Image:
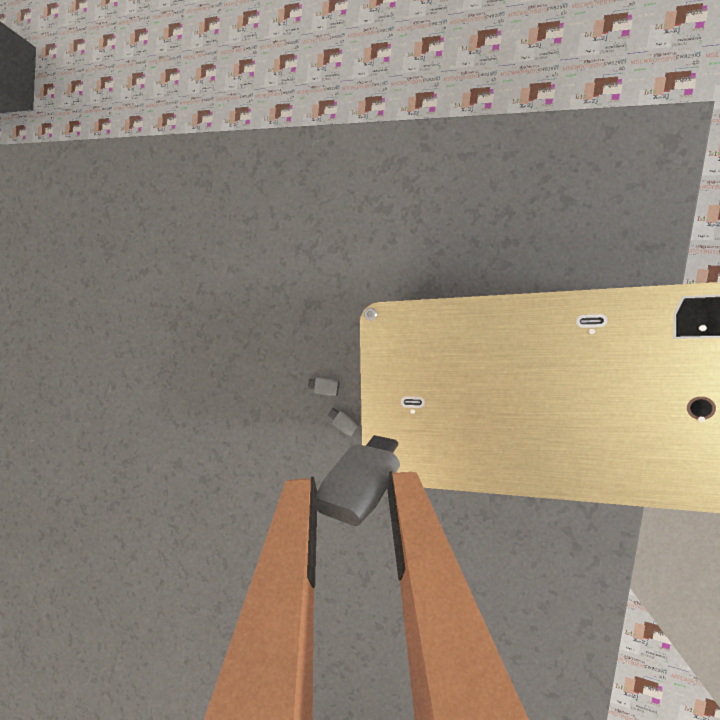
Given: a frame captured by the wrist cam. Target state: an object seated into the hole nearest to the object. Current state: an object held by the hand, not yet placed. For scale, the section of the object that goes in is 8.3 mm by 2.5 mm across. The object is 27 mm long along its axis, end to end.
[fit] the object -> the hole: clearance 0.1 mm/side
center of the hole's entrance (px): (412, 402)
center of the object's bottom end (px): (385, 440)
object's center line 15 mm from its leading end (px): (360, 476)
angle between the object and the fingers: 36°

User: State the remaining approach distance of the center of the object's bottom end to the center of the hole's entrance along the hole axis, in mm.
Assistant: Hard to tell when looking along the axis: probably 45 to 62 mm. A look from the side would settle it.
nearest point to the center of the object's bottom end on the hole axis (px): (389, 433)
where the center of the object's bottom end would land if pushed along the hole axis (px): (410, 406)

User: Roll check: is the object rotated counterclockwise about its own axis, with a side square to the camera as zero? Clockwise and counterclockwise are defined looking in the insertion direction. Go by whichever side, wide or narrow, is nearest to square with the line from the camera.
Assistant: yes

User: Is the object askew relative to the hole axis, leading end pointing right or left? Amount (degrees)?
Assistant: 15° right

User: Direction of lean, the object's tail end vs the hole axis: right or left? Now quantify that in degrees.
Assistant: 15° left

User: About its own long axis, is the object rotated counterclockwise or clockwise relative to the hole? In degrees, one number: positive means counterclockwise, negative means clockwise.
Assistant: -2

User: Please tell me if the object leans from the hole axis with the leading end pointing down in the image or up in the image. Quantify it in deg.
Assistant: 23° up
